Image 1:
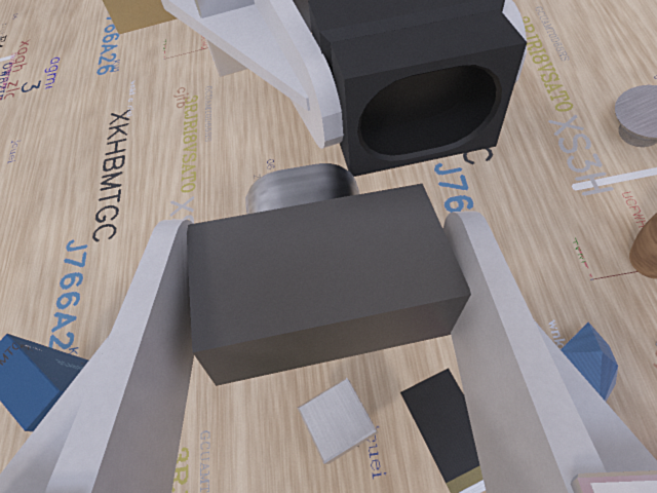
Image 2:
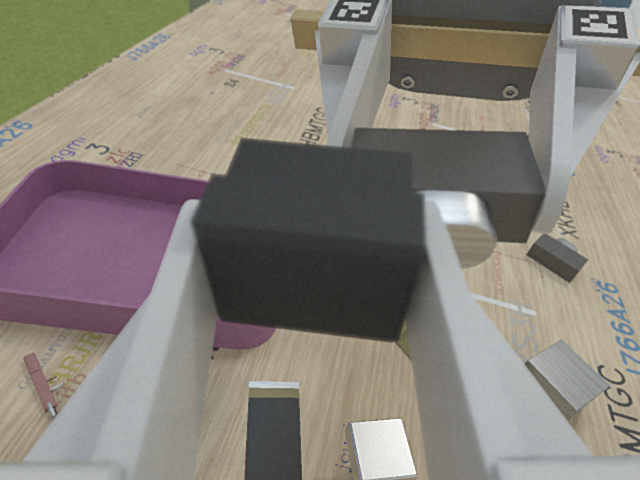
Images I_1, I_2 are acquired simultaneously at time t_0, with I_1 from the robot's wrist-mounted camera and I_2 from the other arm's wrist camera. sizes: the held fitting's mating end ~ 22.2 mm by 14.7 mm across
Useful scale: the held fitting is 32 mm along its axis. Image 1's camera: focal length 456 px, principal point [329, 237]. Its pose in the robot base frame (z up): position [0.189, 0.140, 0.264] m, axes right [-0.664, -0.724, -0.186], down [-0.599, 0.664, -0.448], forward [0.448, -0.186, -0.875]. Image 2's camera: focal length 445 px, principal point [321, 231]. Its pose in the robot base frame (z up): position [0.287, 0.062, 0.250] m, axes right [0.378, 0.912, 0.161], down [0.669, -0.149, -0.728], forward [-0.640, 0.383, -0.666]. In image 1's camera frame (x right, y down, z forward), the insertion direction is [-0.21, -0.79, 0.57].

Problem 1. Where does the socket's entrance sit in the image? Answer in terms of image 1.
[429, 117]

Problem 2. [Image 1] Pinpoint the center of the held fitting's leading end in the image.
[300, 191]

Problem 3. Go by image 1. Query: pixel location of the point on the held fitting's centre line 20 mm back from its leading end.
[321, 277]

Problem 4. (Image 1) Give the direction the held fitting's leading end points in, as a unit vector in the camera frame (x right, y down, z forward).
[-0.22, -0.80, 0.56]

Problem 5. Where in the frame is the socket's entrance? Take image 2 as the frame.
[324, 193]

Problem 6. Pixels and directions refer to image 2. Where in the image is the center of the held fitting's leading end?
[442, 247]

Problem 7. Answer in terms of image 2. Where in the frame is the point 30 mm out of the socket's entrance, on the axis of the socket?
[339, 109]

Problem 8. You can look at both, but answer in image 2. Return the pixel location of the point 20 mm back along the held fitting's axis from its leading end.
[436, 185]

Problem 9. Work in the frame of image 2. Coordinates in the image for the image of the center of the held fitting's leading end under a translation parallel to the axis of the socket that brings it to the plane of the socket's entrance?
[442, 247]

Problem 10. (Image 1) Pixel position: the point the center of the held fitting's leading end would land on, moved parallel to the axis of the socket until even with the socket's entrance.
[300, 190]

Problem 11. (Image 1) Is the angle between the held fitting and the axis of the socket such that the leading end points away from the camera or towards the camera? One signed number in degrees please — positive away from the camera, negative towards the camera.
-1

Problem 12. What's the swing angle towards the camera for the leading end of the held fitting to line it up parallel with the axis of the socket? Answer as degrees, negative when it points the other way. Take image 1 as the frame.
-1

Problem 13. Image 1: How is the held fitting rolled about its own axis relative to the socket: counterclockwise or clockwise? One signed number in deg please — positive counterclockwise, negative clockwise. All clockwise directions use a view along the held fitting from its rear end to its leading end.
-4

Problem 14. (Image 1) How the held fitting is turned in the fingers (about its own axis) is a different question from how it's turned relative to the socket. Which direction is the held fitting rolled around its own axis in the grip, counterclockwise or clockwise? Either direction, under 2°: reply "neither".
neither

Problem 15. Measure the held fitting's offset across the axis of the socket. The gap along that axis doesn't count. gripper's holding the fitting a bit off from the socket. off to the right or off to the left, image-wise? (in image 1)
to the left

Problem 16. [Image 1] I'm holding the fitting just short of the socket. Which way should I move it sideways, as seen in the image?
Right.

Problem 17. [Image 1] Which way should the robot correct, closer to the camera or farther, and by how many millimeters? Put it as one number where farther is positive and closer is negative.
-6 mm

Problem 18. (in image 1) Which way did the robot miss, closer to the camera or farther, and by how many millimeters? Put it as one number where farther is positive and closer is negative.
+6 mm
